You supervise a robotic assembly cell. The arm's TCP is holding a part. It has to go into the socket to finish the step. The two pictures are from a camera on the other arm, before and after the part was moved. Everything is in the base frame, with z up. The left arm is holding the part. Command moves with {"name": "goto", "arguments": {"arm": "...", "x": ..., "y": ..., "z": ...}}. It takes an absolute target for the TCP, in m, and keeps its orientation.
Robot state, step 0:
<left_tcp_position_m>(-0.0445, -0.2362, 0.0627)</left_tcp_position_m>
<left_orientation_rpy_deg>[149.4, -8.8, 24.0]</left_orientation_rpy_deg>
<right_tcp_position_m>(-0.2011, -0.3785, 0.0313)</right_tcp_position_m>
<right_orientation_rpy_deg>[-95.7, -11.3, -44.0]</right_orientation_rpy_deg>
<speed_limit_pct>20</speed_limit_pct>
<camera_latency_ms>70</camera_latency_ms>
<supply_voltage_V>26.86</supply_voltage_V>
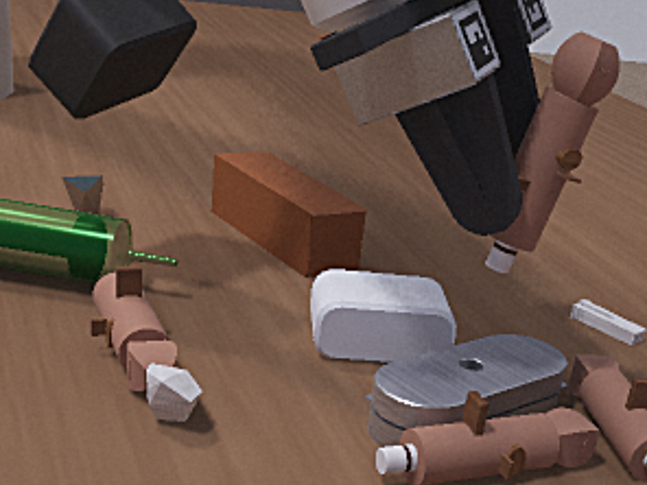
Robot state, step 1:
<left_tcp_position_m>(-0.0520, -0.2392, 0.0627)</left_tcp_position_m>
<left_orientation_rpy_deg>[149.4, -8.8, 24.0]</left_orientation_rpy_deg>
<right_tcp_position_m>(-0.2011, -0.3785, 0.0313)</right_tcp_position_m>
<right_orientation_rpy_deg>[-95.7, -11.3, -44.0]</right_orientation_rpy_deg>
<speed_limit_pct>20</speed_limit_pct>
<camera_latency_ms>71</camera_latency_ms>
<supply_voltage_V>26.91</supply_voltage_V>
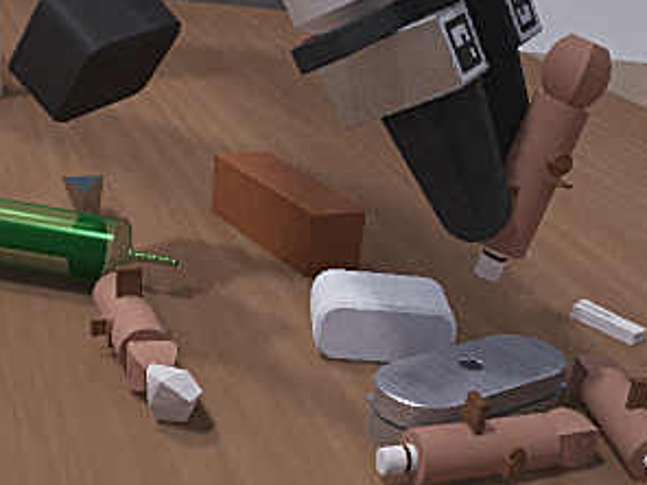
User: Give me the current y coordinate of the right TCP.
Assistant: -0.3785
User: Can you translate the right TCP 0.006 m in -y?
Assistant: {"name": "goto", "arguments": {"arm": "right", "x": -0.2011, "y": -0.3845, "z": 0.0313}}
